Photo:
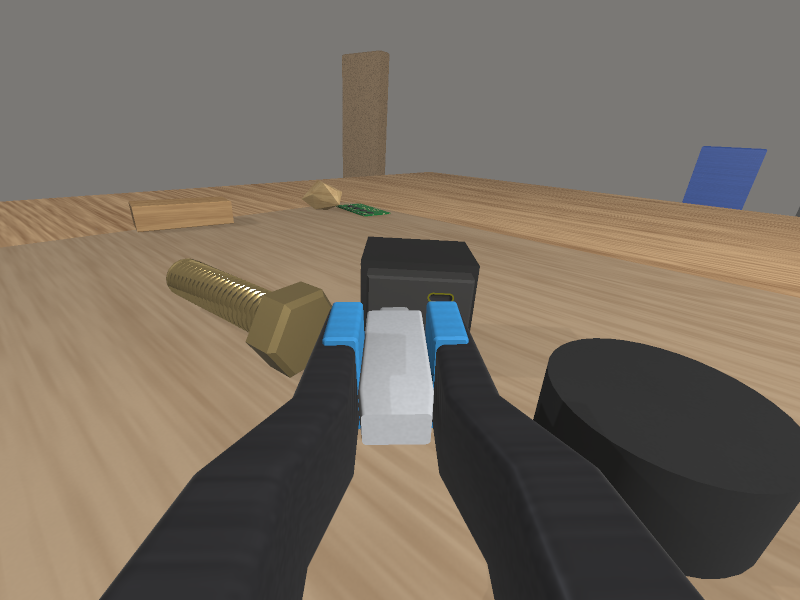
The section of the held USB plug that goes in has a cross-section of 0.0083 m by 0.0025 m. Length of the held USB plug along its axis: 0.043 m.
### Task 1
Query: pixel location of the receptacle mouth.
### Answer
[440, 298]
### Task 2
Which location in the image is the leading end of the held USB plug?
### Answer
[394, 310]
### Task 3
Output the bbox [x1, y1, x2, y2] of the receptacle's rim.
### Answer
[429, 294, 452, 301]
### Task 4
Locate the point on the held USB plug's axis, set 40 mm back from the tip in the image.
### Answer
[396, 415]
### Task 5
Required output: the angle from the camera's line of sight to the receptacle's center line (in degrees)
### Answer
25.4 degrees
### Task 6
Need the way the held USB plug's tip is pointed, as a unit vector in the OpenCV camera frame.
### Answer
[-0.02, -0.43, 0.90]
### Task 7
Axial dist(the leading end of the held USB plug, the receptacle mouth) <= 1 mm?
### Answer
No
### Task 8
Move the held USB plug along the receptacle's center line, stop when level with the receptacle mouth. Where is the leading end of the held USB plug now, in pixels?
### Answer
[395, 275]
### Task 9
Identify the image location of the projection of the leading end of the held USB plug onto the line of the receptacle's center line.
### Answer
[450, 337]
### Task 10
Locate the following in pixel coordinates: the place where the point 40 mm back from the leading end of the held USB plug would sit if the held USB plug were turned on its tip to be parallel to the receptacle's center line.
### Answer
[391, 408]
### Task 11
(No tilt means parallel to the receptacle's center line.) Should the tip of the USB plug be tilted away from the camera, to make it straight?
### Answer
Yes
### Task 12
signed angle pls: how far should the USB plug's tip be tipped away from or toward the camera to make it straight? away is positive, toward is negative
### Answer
+2.5°
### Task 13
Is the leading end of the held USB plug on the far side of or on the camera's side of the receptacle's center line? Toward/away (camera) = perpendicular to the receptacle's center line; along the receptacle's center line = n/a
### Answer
Camera's side
